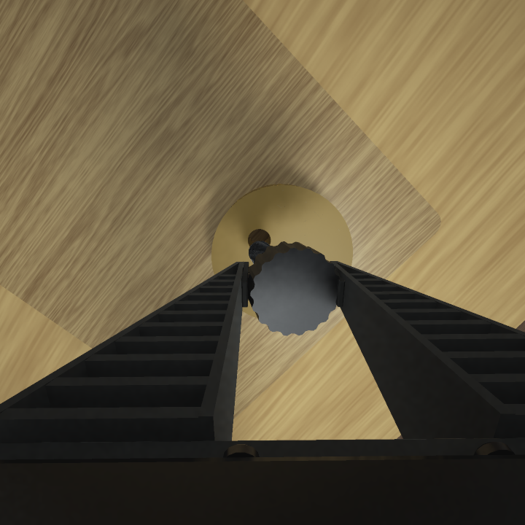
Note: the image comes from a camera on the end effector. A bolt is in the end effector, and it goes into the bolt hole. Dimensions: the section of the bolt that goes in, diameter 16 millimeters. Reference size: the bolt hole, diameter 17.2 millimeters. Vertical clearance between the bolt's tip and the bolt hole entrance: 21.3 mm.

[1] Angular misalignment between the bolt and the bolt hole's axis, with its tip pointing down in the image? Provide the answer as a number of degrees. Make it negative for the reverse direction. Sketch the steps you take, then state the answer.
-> Tip at (259, 251)
50 mm back along its center line: (276, 270)
If it were straight, that would be at (260, 275)
The difference has a component of 3.6 px up in the image
At about 1.82 px/mm, that's 3.6 / 1.82 = 2.0 mm
Its rear end leans asin(2.0 / 50) = 2° that way, so its tip points down in the image
Answer: 2
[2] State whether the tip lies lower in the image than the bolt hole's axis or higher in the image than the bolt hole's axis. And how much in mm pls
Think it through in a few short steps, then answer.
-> Tip at (259, 251), bolt hole at (259, 240)
Gap along the axis ≈ 21.3 mm
Pushed straight in, it lands at (259, 244)
Its miss has a component of 4.4 px down in the image
Scale that way ≈ 1.31 px/mm
Offset = 4.4 / 1.31 = 3.4 mm
Answer: Lower, 3.4 mm
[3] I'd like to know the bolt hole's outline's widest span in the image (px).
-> 23 px
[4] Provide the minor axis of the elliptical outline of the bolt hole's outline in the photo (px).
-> 23 px
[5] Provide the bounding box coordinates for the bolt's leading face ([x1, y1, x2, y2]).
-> [249, 241, 269, 262]
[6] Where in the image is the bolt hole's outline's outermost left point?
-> (247, 240)
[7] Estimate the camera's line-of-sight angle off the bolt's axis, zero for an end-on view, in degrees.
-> 16°
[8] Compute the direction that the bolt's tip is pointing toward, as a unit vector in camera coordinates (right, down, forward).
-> [-0.18, -0.25, 0.95]
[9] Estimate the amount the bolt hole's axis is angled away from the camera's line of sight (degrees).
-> 12°
